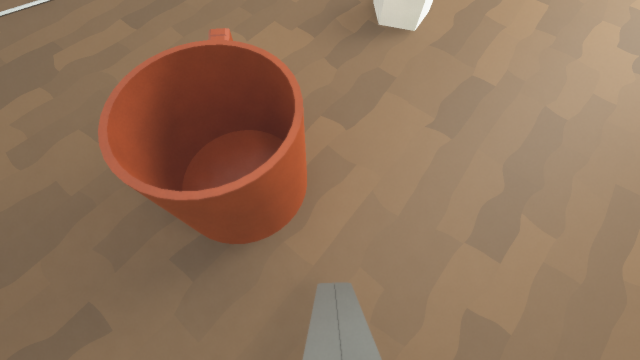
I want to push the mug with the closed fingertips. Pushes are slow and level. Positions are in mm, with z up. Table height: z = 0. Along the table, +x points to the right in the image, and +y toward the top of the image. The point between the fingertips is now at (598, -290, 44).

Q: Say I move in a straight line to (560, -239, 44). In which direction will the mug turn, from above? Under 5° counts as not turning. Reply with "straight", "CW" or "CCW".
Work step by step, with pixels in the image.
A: The push goes from (334, 285) to (258, 180).
In the image, it goes mostly up.
The center of mass is at (232, 150). Projected to the push's height, it's at (225, 138).
The push's line passes through the center of mass.
Pushing up, through the center of mass, slides it with almost no turn.
Answer: straight

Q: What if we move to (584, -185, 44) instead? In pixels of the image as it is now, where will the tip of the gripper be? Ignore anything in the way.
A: (307, 99)

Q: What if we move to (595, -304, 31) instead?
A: (327, 320)
